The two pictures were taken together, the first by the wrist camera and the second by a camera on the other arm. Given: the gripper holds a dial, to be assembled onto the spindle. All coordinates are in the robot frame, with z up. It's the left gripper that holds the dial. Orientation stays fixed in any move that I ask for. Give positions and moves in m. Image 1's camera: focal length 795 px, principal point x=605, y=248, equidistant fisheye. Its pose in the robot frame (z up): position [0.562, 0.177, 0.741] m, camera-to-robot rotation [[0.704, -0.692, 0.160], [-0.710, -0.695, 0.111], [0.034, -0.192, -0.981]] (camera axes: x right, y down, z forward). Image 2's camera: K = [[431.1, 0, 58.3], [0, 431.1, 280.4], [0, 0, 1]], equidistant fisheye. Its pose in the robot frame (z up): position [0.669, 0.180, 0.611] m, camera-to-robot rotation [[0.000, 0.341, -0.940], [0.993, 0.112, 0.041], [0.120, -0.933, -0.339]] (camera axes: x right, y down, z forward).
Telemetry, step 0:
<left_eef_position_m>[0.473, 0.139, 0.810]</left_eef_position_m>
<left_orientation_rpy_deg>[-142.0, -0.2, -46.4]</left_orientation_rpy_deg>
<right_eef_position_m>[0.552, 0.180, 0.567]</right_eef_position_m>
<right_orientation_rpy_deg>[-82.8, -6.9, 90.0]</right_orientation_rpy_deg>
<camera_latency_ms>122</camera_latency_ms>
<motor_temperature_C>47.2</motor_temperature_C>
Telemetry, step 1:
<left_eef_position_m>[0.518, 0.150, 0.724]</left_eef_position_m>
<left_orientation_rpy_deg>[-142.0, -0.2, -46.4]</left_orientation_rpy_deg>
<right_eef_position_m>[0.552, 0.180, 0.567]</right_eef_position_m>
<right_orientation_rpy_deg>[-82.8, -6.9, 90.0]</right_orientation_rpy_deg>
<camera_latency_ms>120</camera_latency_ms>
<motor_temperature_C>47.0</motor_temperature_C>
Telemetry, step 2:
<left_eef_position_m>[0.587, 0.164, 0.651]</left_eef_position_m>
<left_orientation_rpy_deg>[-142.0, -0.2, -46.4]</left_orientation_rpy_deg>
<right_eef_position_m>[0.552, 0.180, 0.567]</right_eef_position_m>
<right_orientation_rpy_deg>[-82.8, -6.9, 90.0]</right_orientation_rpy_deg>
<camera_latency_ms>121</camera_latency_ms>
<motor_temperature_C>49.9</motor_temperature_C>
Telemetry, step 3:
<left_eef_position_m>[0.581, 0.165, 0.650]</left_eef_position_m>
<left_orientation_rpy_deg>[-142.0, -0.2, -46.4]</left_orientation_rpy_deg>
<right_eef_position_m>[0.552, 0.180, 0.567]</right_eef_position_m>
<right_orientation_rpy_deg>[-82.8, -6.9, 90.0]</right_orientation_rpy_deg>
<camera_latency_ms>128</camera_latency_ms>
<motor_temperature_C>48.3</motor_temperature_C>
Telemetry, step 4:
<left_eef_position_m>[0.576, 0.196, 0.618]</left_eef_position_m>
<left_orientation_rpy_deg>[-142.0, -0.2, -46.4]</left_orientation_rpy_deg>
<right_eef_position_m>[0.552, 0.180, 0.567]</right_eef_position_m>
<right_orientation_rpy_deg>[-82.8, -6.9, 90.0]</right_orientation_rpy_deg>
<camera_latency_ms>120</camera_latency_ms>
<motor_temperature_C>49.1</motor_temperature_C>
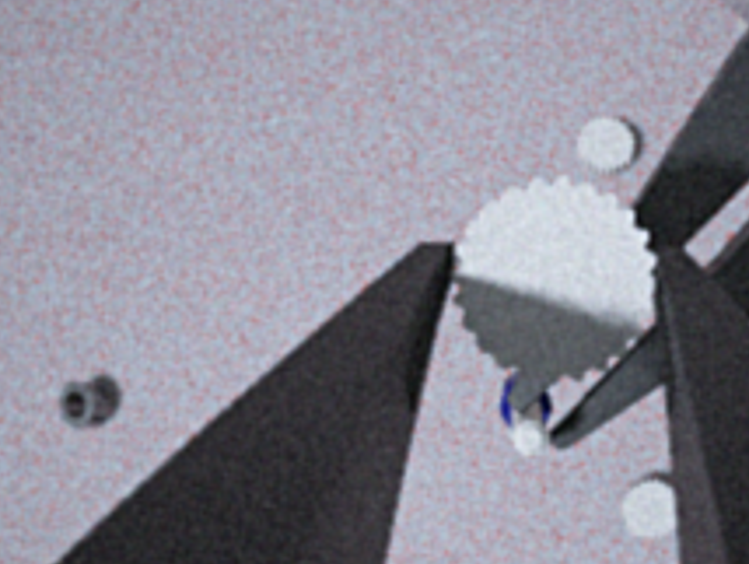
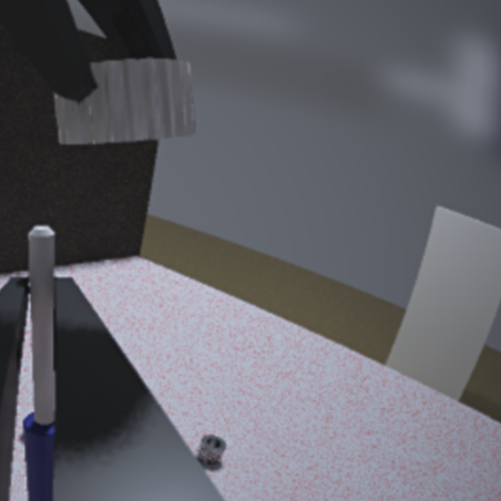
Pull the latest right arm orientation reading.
[-82.8, -6.9, 90.0]
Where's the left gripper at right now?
[0.576, 0.196, 0.618]
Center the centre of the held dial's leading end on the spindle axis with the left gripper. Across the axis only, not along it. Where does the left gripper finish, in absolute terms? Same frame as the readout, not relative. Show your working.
Now at [0.576, 0.196, 0.618]
Move by [-0.022, -0.020, -0.003]
x: 0.576 - 0.022 = 0.554
y: 0.196 - 0.020 = 0.176
z: 0.618 - 0.003 = 0.615
Final answer: [0.554, 0.176, 0.615]
